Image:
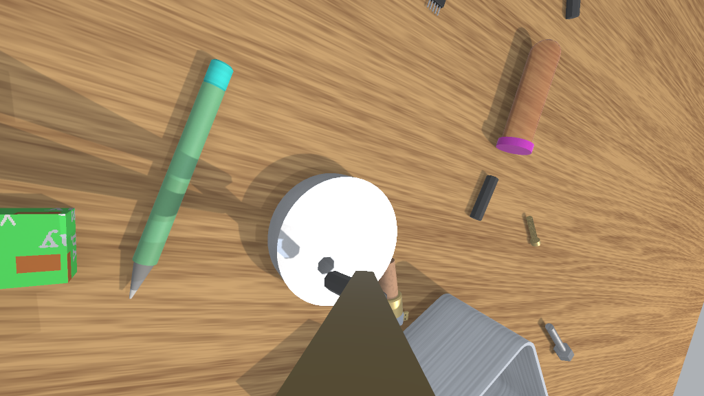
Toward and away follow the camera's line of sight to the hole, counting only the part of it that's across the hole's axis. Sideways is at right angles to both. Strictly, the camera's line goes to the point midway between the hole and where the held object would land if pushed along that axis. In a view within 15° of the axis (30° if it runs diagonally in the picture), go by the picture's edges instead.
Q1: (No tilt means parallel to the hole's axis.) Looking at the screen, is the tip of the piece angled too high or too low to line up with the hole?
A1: Too low
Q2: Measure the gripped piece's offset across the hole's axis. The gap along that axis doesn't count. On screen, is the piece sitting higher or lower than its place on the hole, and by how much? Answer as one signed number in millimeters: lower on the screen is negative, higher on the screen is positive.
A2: -4 mm
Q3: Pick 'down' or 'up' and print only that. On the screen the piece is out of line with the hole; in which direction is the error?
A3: down
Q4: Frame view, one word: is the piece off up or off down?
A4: down
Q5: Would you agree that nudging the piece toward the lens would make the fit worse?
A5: Yes
